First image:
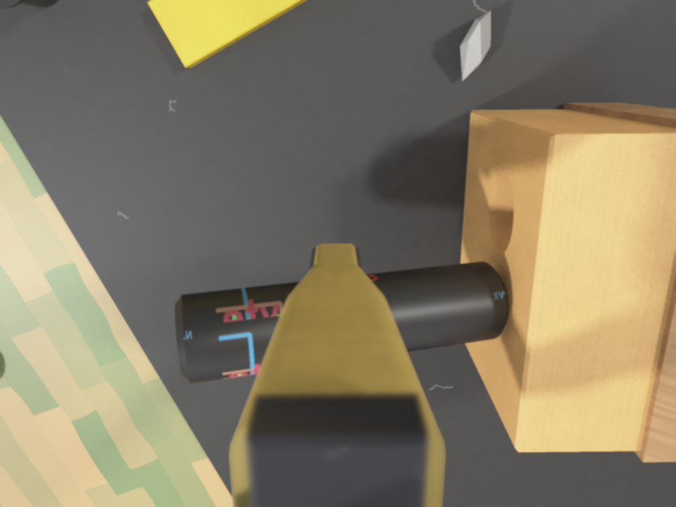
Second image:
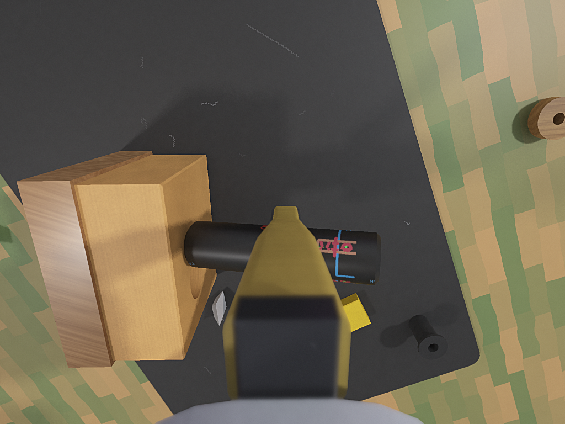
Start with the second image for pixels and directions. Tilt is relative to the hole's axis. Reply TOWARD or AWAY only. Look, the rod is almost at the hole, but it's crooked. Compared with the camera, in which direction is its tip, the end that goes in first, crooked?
AWAY
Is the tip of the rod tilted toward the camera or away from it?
away
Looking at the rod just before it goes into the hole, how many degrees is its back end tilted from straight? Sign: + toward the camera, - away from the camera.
+13°
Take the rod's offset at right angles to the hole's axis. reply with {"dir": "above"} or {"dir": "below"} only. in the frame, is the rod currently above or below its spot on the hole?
{"dir": "above"}
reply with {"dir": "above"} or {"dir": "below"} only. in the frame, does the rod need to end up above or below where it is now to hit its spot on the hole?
{"dir": "below"}
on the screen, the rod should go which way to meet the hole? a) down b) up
a
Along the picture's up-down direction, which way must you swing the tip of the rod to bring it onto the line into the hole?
Downward
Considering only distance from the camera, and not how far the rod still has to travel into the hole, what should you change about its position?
Move it farther from the camera
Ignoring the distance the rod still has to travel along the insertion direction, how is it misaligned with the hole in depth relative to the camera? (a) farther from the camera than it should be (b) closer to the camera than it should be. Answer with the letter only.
b
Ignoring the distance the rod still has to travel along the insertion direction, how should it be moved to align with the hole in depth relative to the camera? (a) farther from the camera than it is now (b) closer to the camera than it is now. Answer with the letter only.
a
